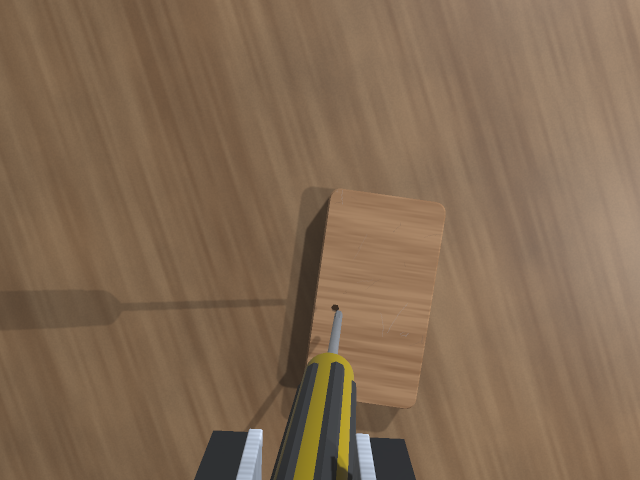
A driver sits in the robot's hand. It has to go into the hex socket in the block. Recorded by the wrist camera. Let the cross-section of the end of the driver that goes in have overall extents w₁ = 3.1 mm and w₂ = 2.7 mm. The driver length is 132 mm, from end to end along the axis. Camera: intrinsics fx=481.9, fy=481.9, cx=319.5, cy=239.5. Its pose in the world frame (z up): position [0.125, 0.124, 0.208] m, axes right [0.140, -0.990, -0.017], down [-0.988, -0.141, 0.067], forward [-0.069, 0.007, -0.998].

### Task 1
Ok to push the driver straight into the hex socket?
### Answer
No. Tilt the driver's rear end 4° right and 4° up in the image, pivoting on its tip. Turn it 5° clockwise, as seen from its rear end. Shift the driver 1 mm left. Then push it straight in.

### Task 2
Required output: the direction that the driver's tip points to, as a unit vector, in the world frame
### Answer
[0.07, -0.06, -1.00]

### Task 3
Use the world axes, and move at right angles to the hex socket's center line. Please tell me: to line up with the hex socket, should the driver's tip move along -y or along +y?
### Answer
+y

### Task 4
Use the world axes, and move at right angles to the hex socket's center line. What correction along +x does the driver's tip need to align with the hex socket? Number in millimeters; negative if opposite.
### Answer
0

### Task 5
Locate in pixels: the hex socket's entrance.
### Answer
(335, 308)

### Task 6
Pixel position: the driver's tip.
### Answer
(338, 313)

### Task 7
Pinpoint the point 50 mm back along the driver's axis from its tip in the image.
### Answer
(331, 362)

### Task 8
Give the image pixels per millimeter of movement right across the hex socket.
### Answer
2.4

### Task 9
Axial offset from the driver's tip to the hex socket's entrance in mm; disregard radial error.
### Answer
Hard to tell from nearly end-on: about 3 to 24 mm. A side view would settle it.

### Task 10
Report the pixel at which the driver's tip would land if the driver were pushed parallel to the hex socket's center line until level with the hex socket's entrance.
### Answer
(338, 308)

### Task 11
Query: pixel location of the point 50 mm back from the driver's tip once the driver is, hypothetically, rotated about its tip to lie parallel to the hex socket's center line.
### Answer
(342, 352)
